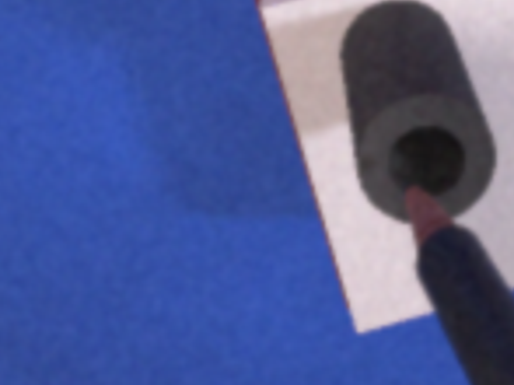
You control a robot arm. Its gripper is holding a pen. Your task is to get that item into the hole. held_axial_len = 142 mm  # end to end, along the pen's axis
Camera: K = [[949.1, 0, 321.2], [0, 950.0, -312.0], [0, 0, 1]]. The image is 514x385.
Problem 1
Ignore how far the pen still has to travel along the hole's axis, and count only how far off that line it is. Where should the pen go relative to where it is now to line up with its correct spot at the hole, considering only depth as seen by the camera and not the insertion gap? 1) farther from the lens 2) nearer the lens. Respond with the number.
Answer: 1
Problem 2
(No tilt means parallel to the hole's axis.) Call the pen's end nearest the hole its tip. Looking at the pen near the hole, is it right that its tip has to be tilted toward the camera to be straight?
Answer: Yes
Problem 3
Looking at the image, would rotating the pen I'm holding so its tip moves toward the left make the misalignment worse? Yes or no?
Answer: Yes
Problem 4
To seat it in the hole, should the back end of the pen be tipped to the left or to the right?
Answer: left
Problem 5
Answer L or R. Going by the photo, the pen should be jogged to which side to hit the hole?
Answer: R
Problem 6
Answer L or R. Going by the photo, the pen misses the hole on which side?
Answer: L
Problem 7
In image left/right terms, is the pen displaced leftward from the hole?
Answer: Yes
